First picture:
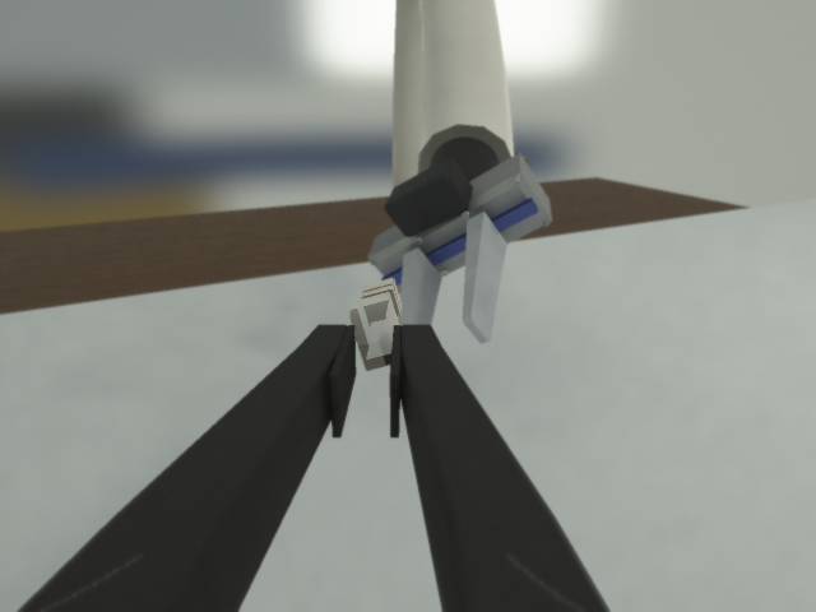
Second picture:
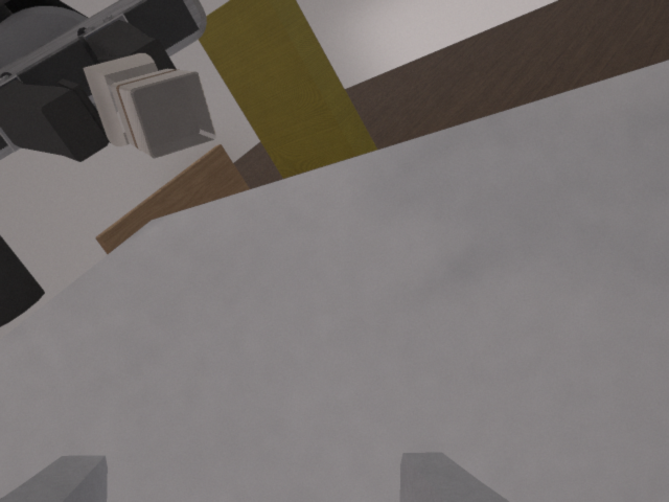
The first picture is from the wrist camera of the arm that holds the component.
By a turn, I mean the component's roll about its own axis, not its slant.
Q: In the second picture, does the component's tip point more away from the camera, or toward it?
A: toward
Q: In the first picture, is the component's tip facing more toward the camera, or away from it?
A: away
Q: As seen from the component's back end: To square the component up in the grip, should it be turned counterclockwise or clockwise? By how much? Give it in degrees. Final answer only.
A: clockwise, 15.4°
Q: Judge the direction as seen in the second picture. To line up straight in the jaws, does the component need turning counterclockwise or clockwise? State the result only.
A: counterclockwise
